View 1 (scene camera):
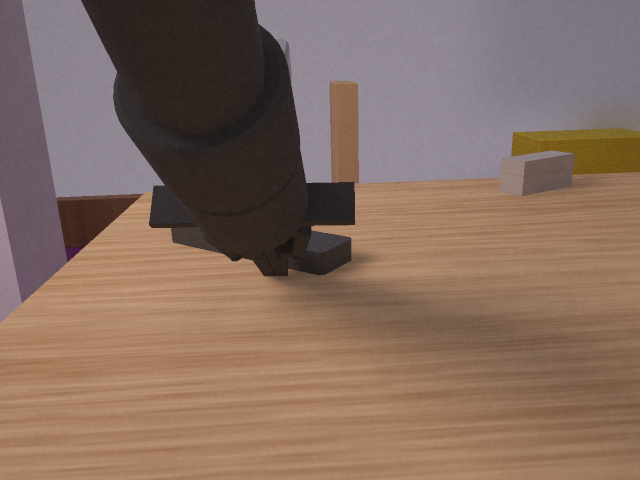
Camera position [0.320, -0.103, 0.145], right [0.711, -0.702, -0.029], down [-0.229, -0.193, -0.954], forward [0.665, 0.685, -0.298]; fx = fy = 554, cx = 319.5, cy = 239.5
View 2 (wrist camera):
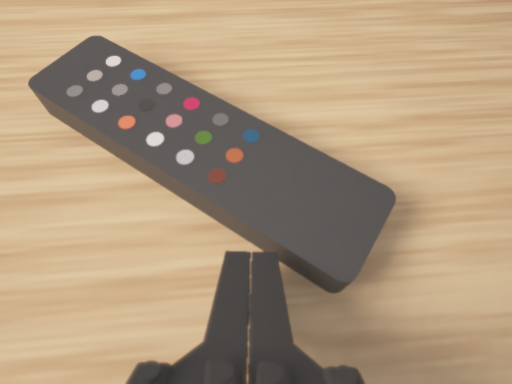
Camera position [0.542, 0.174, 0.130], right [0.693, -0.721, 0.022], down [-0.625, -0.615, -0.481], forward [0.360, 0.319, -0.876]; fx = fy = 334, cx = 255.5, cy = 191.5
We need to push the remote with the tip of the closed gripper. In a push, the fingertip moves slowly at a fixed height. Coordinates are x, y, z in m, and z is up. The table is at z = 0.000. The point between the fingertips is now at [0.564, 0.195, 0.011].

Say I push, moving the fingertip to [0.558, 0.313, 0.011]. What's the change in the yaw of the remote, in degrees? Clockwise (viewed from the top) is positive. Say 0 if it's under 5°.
0
